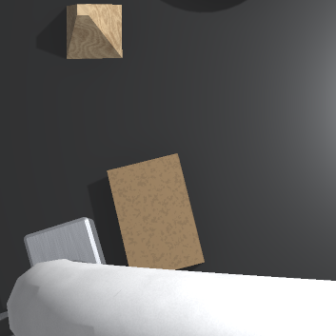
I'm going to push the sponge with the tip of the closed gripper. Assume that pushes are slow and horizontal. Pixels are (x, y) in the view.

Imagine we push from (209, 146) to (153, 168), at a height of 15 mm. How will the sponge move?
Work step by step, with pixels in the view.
In the view, it goes mostly left.
The center of mass is at (156, 217).
The push's line passes above the center of mass.
Pushing left, above the center of mass, turns it counterclockwise.
Answer: It slides, and turns counterclockwise by about 20° (seen from above).
